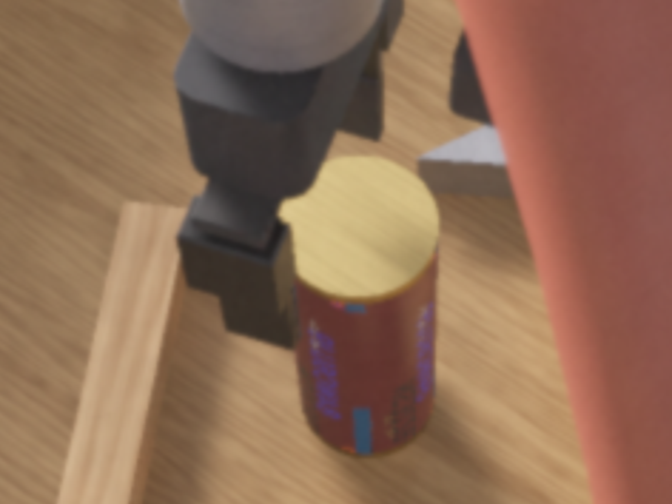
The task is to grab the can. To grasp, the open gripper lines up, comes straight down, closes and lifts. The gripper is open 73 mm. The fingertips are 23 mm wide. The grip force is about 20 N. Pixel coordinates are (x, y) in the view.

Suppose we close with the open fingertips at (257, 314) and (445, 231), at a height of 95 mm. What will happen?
It's held firmly, and lifts cleanly.
